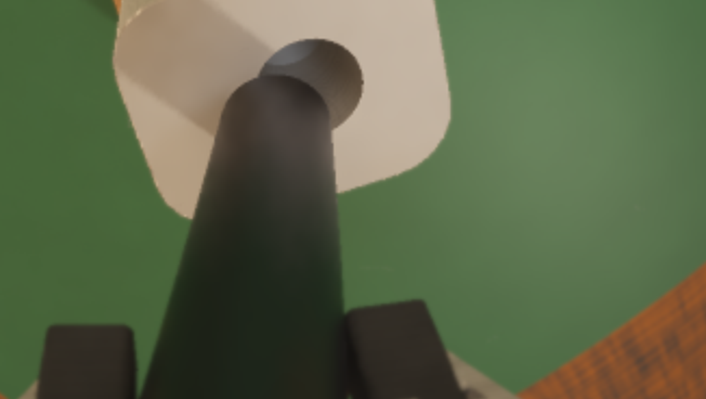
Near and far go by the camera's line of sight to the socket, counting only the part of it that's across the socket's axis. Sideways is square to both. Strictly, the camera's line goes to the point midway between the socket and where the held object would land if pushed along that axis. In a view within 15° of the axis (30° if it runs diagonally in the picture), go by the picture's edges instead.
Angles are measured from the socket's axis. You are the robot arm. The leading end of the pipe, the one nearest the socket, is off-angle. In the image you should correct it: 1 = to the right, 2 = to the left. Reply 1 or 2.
2
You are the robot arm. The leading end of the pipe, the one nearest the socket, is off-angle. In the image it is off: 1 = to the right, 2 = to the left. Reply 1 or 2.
1
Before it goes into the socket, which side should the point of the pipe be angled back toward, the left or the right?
It should be angled back toward the left.
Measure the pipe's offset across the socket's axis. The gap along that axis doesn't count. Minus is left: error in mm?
-7 mm
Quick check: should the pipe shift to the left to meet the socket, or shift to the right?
It should shift to the right.
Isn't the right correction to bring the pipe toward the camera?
Yes
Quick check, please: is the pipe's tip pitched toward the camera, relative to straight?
No
